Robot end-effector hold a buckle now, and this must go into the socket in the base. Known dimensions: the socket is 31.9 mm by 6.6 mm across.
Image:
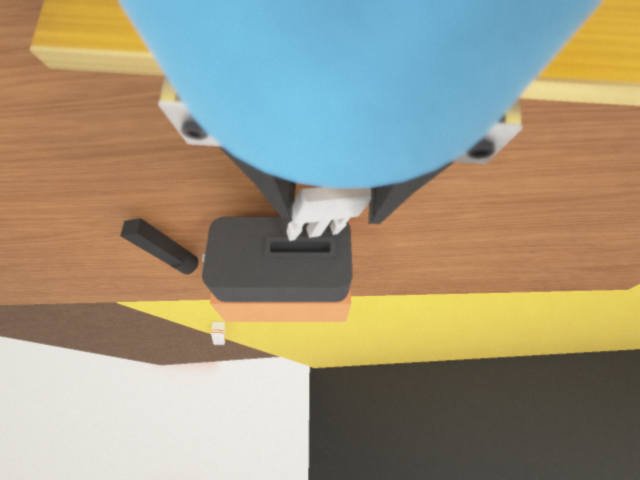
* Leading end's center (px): (312, 232)
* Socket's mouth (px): (300, 246)
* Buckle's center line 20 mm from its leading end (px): (325, 213)
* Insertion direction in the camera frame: [-0.01, 0.45, 0.89]
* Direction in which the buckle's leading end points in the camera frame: [-0.31, 0.43, 0.85]
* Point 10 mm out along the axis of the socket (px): (299, 238)
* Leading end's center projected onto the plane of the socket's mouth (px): (313, 236)
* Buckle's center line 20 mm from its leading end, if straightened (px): (312, 212)
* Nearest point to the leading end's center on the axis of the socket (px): (299, 242)

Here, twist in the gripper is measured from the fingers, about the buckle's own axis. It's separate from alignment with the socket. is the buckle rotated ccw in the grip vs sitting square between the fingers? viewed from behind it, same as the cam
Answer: yes

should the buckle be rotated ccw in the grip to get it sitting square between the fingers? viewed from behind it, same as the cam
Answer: no

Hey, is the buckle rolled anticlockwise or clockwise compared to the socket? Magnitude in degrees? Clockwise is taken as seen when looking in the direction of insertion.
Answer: Anticlockwise, 17°

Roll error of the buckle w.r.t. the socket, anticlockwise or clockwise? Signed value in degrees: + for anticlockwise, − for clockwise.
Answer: 17

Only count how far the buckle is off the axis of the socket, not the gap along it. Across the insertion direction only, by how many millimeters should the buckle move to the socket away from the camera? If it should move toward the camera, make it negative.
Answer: -5.6 mm

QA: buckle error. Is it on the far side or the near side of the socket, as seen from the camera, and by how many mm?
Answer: Far side, 5.6 mm
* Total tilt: 17°
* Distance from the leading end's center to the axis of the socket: 9.0 mm
